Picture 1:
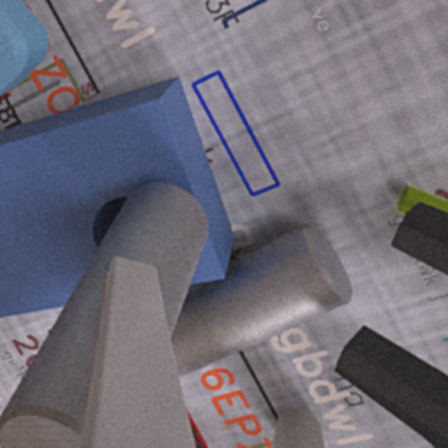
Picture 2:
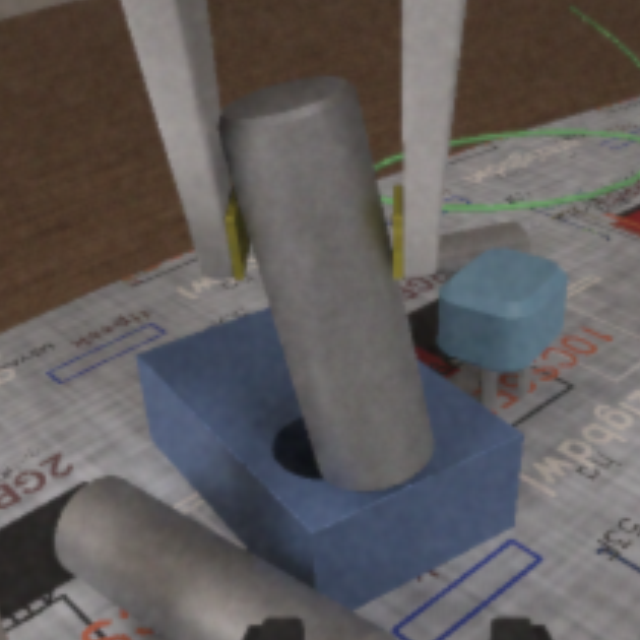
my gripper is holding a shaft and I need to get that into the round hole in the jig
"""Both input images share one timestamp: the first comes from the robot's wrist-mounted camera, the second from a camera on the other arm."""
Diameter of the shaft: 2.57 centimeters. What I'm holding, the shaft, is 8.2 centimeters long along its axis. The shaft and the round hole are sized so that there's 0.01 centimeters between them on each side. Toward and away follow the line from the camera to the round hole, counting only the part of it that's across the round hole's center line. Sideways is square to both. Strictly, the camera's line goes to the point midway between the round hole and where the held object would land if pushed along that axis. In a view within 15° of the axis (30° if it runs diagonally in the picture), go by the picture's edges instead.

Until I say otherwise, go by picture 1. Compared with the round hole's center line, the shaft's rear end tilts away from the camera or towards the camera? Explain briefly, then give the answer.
Tip at [166, 217]
50 mm back along its center line: [109, 340]
If it were straight, that would be at [121, 309]
The difference has a component of 34.9 px away from the camera
At about 3.64 px/mm, that's 34.9 / 3.64 = 9.6 mm
Its rear end leans asin(9.6 / 50) = 11° that way, so its tip points towards the camera
So: Away
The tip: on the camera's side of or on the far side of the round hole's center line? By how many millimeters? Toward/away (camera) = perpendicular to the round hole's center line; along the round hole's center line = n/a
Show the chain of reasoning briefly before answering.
Picture 1: tip at [166, 217], round hole at [132, 235]
Picture 2: tip at [377, 458], round hole at [328, 444]
Let g be the gap along the axis, d the offset away from picture 1's camera, and s the offset to the right in picture 1
s ≈ 6.3 mm
In picture 1 it looks -9.6 mm out along the axis: 0.5 g + 0.87 d - 0.03 s = -9.6
In picture 2 it looks -3.5 mm out along the axis: 0.8 g + 0.14 d - 0.58 s = -3.5
Solving: g = 2.3 mm, d = -12.1 mm
So: 12.1 mm to the camera's side
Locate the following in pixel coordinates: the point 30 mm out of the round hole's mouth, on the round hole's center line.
[104, 285]
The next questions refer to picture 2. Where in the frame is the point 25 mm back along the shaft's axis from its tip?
[352, 361]
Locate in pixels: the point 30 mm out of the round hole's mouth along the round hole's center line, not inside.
[322, 329]
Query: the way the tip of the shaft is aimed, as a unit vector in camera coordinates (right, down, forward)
[0.20, 0.75, 0.63]
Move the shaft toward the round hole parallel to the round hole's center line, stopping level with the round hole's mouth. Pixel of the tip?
[377, 466]
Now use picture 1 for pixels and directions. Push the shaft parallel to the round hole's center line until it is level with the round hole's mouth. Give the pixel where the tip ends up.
[168, 214]
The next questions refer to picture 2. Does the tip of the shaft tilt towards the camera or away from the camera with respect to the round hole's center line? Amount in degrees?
1° towards
